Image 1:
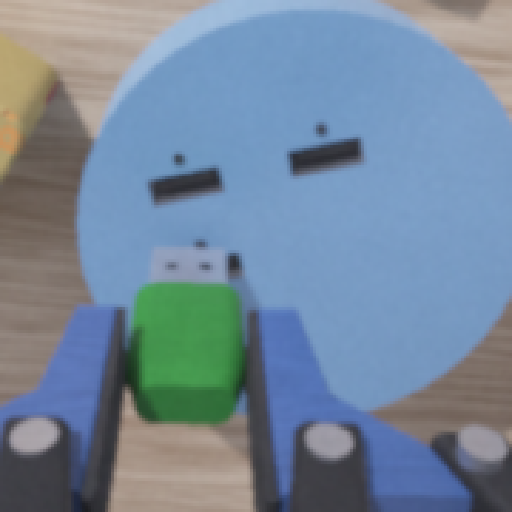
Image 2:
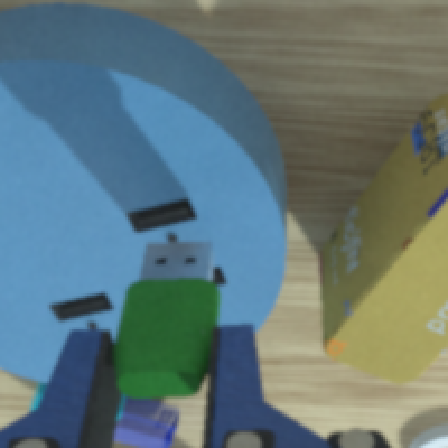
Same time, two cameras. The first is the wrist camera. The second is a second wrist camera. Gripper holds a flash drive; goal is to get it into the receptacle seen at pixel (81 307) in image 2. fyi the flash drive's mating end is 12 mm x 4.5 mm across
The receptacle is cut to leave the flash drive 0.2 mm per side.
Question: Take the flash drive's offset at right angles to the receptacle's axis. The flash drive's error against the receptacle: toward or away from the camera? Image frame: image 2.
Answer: Toward

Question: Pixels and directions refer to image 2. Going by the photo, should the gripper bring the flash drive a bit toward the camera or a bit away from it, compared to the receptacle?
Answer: A bit away from the camera, 23.1 mm.

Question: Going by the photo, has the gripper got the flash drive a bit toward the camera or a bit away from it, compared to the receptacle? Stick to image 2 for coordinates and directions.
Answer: A bit toward the camera, 23.1 mm.

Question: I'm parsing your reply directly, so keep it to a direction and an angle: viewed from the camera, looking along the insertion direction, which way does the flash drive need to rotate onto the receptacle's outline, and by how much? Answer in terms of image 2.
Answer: counterclockwise 13.9°

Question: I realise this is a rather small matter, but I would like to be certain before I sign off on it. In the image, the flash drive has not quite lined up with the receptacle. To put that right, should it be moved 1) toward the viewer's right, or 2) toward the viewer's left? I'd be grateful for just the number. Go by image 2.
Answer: 2

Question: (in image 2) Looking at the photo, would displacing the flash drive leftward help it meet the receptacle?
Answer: Yes
